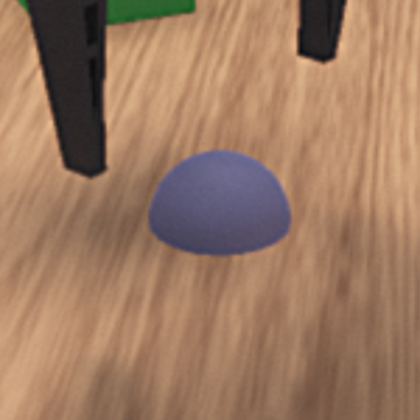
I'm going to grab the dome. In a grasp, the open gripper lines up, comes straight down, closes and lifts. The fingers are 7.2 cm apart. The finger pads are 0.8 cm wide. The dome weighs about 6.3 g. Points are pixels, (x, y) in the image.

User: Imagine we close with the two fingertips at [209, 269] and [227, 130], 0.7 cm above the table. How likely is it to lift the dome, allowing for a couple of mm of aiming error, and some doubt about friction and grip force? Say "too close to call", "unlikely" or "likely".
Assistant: too close to call
